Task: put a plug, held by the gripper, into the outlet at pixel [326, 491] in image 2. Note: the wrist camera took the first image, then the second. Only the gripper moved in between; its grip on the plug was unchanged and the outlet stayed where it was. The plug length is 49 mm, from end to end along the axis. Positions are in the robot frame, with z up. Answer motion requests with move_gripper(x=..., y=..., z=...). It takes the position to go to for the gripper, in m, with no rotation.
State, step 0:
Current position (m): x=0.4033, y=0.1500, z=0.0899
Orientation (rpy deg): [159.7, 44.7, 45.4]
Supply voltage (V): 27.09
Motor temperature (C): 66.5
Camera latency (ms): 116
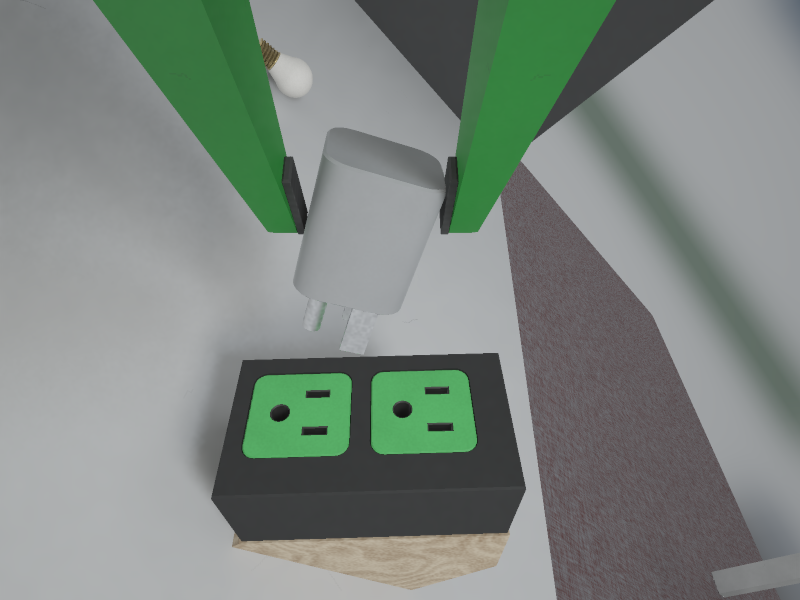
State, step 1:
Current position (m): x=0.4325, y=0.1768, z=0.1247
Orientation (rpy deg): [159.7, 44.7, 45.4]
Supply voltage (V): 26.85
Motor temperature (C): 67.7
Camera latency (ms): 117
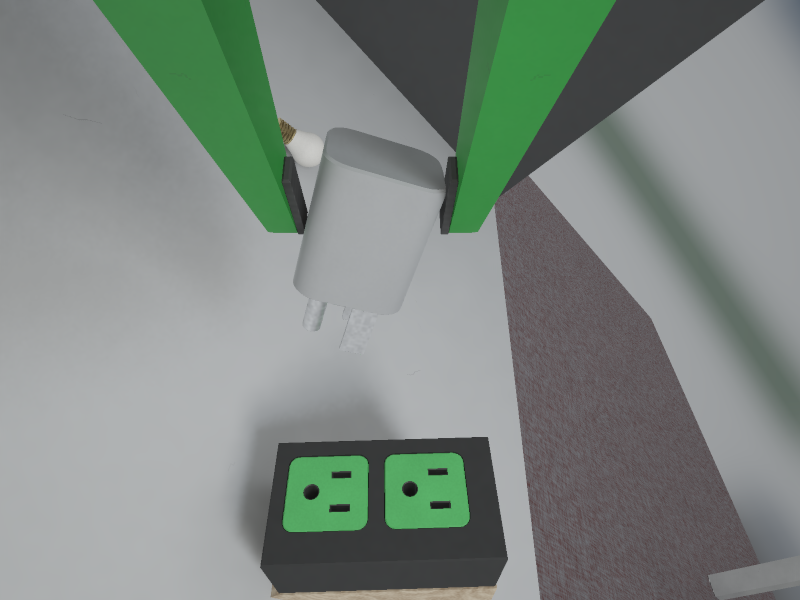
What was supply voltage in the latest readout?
26.85 V
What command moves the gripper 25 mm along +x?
move_gripper(x=0.4575, y=0.1768, z=0.1247)
